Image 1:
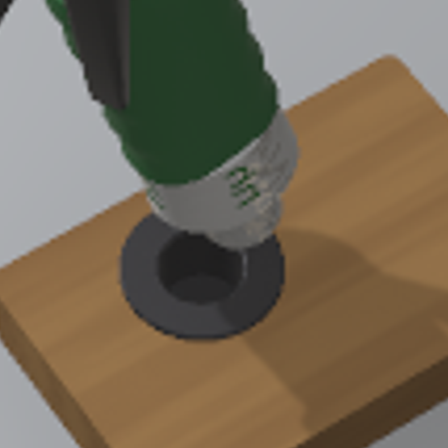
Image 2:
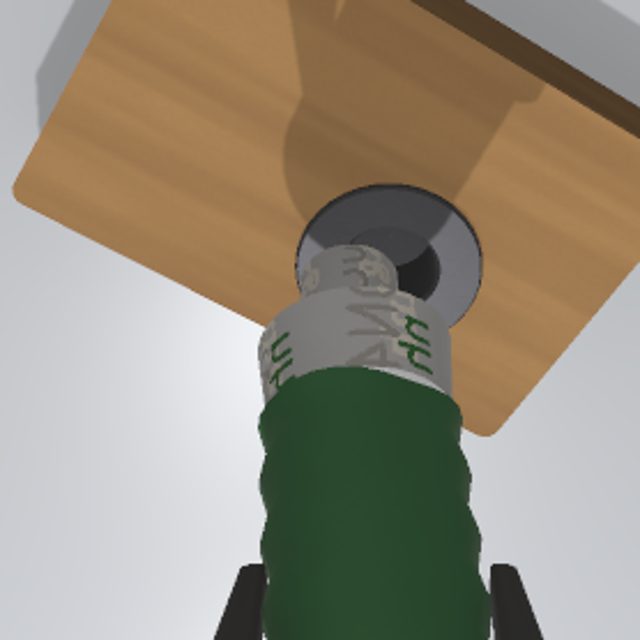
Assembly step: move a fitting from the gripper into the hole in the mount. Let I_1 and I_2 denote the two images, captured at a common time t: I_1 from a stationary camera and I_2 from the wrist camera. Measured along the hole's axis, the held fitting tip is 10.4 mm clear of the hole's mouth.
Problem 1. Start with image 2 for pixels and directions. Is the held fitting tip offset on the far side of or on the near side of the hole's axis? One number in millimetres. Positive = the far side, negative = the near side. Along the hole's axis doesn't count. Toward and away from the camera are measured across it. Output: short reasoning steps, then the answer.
Image 2: tip at (348, 276), hole at (389, 271)
Image 1: tip at (244, 216), hole at (201, 266)
Let g be the gap along the axis, d the offset away from image 2's camera, and s the offset to the right in image 2
s ≈ -6.4 mm
In image 2 it looks 0.7 mm out along the axis: 0.52 g + 0.86 d + 0.03 s = 0.7
In image 1 it looks 7.5 mm across the axis (right is positive): -0.91 d - 0.42 s = 7.5
Solving: g = 10.5 mm, d = -5.3 mm
Answer: -5.3

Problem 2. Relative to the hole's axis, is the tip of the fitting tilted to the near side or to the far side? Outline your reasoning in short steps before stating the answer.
Tip at (348, 276)
50 mm back along its center line: (374, 578)
If it were straight, that would be at (338, 501)
The difference has a component of 90.5 px to the far side
At about 6.3 px/mm, that's 90.5 / 6.3 = 14.4 mm
Its rear end leans asin(14.4 / 50) = 17° that way, so its tip points to the near side
Answer: Near side

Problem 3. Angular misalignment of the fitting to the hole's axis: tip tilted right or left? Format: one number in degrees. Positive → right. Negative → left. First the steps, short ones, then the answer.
Tip at (348, 276)
50 mm back along its center line: (374, 578)
If it were straight, that would be at (338, 501)
The difference has a component of 36.2 px right
At about 8.34 px/mm, that's 36.2 / 8.34 = 4.3 mm
Its rear end leans asin(4.3 / 50) = 5° that way, so its tip points left
Answer: -5
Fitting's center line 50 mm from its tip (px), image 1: (156, 26)
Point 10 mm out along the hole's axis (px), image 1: (202, 233)
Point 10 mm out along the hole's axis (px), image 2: (389, 304)
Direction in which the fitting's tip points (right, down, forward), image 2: [-0.08, -0.70, 0.71]
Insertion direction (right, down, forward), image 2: [0.00, -0.47, 0.88]
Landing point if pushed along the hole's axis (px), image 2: (349, 242)
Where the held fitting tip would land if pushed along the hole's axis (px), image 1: (242, 249)

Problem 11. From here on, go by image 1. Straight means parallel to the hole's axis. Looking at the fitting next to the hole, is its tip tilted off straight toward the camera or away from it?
Its tip is tilted off toward the camera.
